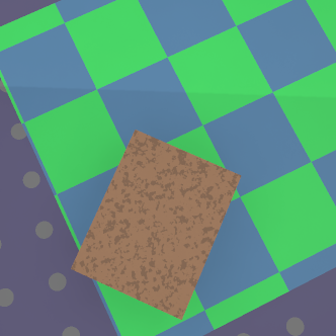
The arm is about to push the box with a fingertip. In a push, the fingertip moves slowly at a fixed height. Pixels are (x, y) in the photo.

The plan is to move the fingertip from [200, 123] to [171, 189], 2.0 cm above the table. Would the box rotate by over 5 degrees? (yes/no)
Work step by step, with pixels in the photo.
In the photo, it goes mostly down.
The center of mass is at [156, 221].
The push's line passes through the center of mass.
Pushing down, through the center of mass, slides it with almost no turn.
Answer: no
